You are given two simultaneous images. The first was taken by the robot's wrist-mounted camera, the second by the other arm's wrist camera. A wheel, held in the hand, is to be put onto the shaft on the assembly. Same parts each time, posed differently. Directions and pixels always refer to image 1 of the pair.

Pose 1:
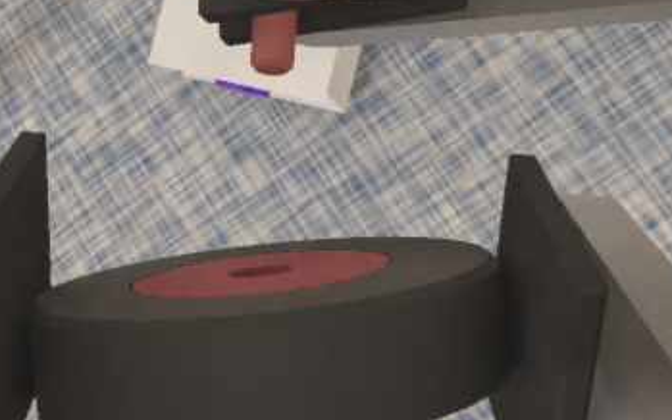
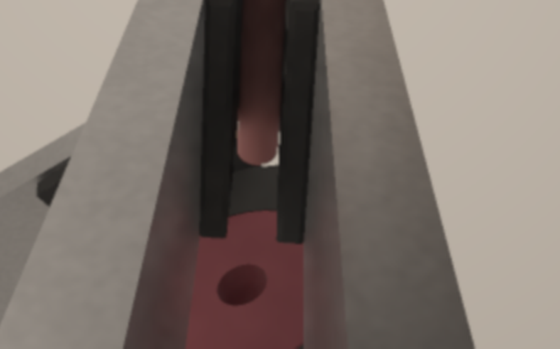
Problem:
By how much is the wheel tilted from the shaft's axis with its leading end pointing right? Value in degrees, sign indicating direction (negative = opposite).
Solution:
-11
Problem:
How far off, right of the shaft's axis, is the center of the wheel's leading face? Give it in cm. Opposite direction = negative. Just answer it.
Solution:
0.05
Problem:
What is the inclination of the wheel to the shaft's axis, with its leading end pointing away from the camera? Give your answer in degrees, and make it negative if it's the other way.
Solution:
-15
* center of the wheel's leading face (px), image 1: (260, 271)
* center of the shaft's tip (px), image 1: (271, 70)
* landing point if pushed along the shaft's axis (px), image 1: (276, 67)

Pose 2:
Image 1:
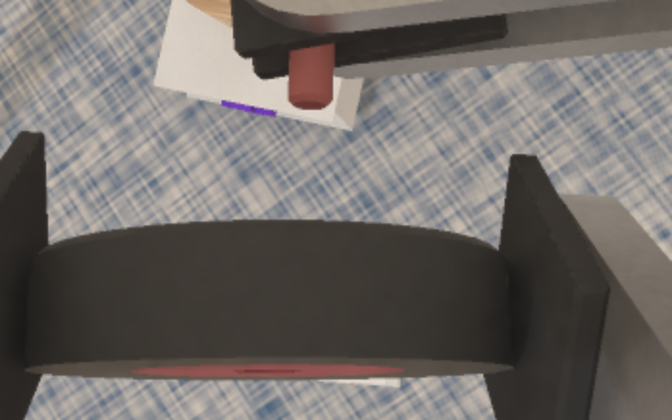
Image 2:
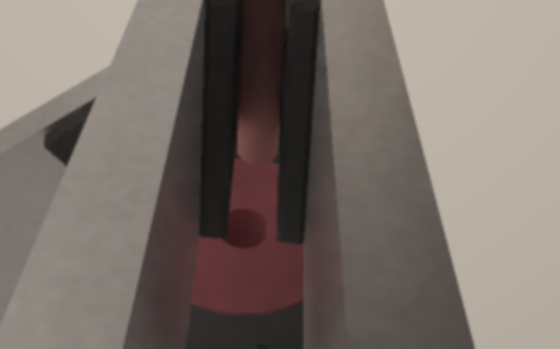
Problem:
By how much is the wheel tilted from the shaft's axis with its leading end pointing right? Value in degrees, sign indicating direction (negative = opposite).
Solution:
-3
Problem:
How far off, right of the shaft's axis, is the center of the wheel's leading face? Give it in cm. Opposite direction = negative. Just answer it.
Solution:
-0.35
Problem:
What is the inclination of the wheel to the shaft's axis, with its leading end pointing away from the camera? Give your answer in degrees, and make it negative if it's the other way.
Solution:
1
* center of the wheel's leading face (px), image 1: (266, 260)
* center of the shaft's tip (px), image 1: (309, 105)
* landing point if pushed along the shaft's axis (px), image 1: (273, 102)
